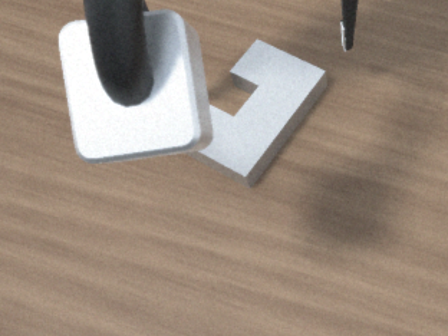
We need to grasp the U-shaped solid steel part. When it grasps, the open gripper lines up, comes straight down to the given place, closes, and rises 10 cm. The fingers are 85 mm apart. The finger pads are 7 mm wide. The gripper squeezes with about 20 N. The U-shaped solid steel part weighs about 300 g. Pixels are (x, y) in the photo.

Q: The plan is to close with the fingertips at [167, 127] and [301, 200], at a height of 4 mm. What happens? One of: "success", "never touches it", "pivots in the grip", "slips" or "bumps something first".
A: success
